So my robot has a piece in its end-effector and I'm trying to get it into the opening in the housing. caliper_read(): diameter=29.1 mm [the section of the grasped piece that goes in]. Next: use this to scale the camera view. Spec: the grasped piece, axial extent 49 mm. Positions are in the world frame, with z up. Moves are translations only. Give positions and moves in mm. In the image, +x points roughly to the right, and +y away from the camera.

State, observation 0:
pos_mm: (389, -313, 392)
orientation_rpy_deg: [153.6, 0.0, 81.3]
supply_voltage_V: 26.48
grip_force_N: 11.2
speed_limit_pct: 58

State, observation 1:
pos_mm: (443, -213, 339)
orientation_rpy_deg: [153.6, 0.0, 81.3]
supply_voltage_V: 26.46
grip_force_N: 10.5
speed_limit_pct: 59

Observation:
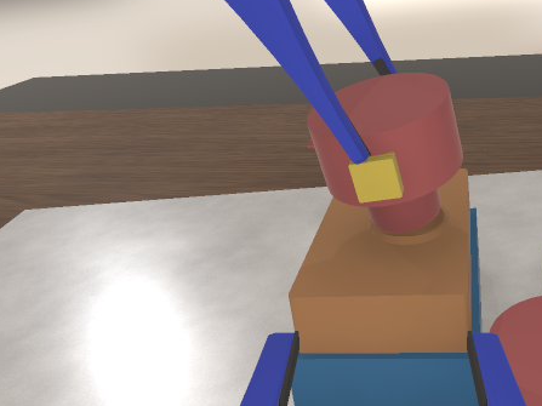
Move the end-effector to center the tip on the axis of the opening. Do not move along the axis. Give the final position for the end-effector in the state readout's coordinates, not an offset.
(443, -209, 339)
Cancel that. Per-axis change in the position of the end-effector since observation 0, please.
(54, 100, -53)
